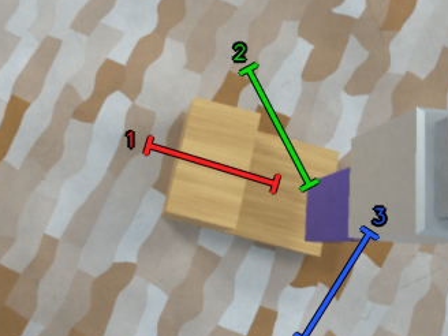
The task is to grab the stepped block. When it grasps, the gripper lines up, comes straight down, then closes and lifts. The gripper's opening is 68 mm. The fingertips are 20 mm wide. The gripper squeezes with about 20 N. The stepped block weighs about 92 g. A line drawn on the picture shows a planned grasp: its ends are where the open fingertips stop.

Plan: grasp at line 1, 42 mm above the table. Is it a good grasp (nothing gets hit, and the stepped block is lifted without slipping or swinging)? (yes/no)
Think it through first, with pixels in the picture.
Open fingertips: (148, 145) and (275, 183)
Way in: clear.
The fingers overlap it by 11 mm from their tips.
Width at the pads: 35 mm
Once gripped, the pads press on it head-on.
Weight: about 92 g
Center of mass: (229, 175), 13 mm horizontally from the middle of where it's gripped
The pads can hold that.
Answer: yes
